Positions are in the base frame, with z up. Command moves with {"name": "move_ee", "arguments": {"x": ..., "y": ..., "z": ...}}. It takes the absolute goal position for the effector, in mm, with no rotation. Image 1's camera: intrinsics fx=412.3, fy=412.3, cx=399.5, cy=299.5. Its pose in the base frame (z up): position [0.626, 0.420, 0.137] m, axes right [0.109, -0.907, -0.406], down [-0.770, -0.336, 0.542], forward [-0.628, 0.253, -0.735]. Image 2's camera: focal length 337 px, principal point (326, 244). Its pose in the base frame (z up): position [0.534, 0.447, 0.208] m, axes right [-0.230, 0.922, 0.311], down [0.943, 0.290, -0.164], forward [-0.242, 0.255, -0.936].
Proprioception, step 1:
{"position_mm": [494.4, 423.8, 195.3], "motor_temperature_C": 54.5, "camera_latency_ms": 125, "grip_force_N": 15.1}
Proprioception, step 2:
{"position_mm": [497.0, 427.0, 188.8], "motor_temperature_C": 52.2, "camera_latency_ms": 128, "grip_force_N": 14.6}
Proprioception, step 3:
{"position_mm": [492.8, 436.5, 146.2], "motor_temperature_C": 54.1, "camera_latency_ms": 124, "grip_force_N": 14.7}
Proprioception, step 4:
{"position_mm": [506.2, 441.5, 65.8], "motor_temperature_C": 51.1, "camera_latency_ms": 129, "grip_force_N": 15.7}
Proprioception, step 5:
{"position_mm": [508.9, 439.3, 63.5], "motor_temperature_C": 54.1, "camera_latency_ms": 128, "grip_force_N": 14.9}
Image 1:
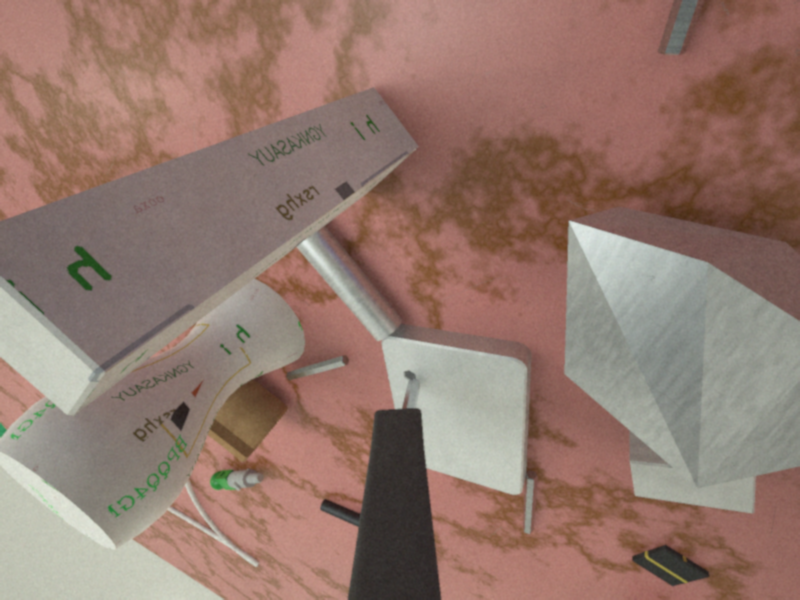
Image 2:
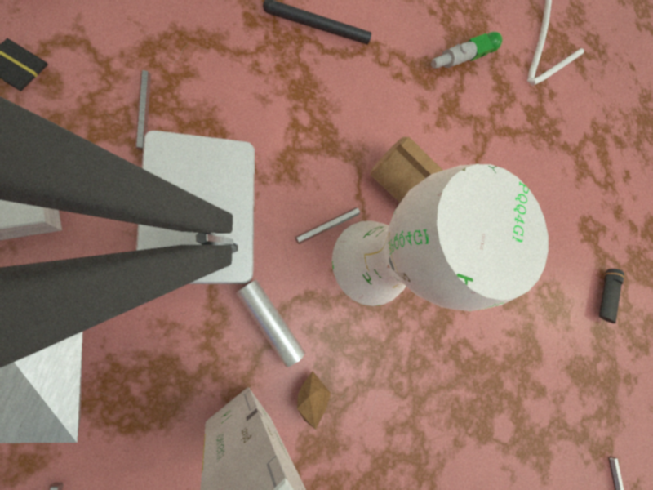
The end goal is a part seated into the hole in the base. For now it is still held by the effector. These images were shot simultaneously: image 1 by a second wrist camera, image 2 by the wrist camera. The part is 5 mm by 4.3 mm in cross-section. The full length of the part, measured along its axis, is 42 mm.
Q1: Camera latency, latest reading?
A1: 128 ms

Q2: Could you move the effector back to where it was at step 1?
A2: {"name": "move_ee", "arguments": {"x": 494.4, "y": 423.8, "z": 195.3}}

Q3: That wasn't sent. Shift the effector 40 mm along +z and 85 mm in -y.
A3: {"name": "move_ee", "arguments": {"x": 508.9, "y": 354.3, "z": 103.5}}

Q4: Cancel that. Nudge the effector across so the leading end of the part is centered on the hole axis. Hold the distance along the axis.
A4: {"name": "move_ee", "arguments": {"x": 510.9, "y": 441.7, "z": 63.5}}
